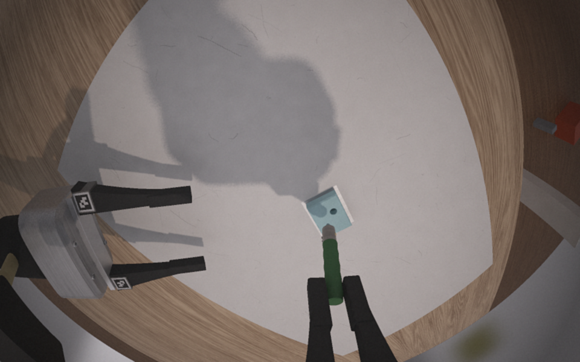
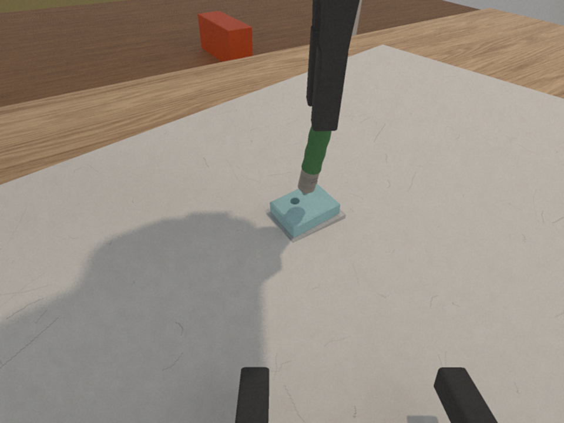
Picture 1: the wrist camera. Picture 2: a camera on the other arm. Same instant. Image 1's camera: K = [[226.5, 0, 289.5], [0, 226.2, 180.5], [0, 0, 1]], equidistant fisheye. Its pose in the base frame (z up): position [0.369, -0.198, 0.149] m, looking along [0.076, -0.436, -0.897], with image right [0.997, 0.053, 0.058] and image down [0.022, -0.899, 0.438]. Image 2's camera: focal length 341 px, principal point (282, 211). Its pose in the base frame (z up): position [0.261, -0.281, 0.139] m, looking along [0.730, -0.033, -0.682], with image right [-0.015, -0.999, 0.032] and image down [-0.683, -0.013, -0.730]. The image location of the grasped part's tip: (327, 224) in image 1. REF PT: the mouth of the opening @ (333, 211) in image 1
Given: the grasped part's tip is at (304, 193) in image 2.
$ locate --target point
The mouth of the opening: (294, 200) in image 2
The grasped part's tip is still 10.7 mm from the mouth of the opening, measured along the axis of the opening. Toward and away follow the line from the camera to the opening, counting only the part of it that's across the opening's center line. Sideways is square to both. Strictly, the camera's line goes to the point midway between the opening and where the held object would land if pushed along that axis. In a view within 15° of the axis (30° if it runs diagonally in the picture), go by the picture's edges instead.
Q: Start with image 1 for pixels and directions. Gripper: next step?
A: Tilt the grasped part's back end 7° right and 8° to the near side, pivoting on its leading end. Shift the grasped part 7 mm right and 3 mm to the near side. Then guide it straight in.
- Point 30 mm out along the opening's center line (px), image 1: (341, 232)
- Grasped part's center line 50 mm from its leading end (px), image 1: (332, 278)
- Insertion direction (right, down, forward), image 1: [-0.01, -0.37, 0.93]
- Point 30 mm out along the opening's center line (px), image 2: (293, 161)
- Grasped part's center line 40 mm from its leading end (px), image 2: (319, 137)
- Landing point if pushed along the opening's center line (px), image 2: (304, 206)
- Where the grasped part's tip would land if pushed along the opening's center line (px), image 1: (325, 217)

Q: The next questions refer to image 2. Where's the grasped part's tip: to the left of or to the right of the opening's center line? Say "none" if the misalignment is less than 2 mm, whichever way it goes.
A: Right
